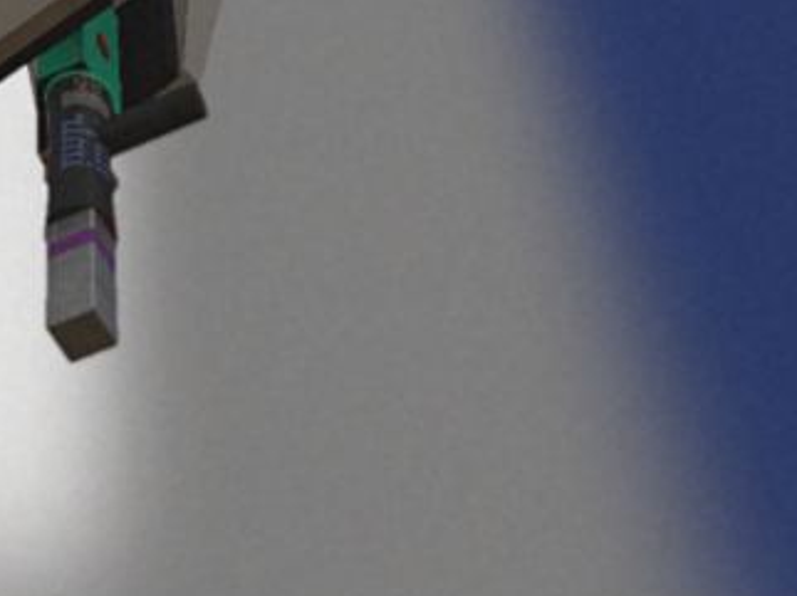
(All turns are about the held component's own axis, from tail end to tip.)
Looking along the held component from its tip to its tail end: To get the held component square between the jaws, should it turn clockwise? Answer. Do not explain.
No
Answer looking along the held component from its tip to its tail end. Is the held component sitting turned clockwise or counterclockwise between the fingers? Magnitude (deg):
Clockwise, 12 degrees
